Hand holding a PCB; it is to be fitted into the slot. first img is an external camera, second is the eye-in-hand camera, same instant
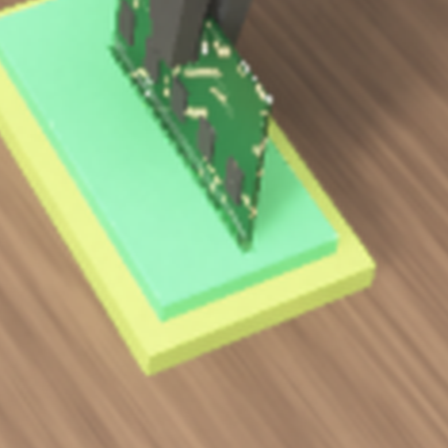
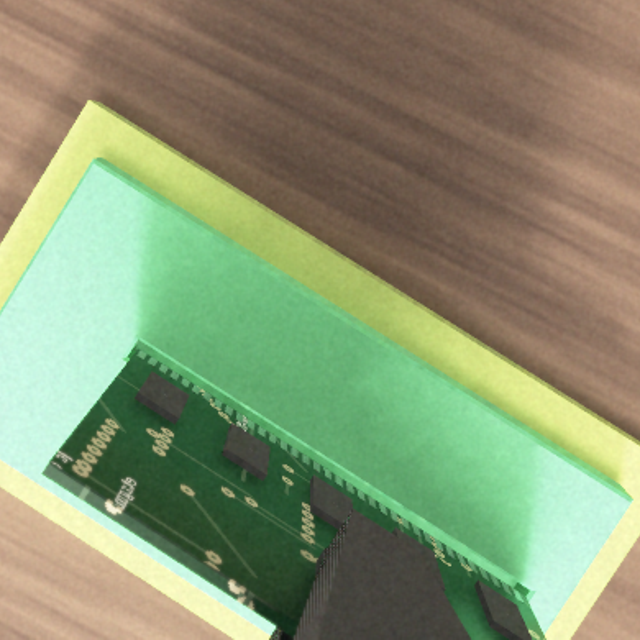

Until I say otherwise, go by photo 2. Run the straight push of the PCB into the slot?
Yes. It's lined up and straight, so slide it straight in.

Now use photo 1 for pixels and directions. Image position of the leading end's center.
(179, 139)

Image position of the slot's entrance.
(178, 143)

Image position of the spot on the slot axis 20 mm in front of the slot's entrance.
(184, 91)

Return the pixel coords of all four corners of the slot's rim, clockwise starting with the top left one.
(107, 46), (118, 42), (255, 247), (243, 252)

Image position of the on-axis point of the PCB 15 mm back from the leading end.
(184, 101)

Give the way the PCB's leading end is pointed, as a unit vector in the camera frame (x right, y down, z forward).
[-0.04, 0.77, 0.64]

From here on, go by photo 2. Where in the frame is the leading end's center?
(327, 474)

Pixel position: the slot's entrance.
(326, 473)

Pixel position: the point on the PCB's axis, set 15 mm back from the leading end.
(329, 512)

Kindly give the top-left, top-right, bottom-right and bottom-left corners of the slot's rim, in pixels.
(137, 339), (531, 591), (519, 609), (126, 357)

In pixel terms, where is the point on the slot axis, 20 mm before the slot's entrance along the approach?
(329, 524)

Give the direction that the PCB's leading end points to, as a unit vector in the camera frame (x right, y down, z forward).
[0.07, -0.02, 1.00]

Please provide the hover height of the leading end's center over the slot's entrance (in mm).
1.2

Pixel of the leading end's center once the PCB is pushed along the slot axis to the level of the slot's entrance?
(327, 472)

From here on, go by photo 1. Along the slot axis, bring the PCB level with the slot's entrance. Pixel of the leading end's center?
(179, 142)
